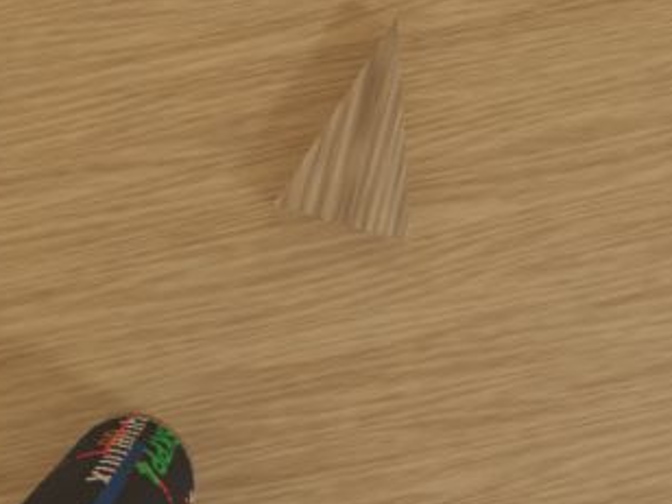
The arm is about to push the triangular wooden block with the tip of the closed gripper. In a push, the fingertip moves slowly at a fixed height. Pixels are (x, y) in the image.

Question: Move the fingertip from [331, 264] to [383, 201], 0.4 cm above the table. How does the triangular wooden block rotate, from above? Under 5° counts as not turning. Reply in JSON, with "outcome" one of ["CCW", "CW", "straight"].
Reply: {"outcome": "CCW"}

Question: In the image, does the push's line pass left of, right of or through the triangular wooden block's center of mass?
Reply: Right of it

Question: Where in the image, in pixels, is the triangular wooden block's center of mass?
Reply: [358, 154]

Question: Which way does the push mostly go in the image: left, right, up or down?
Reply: up
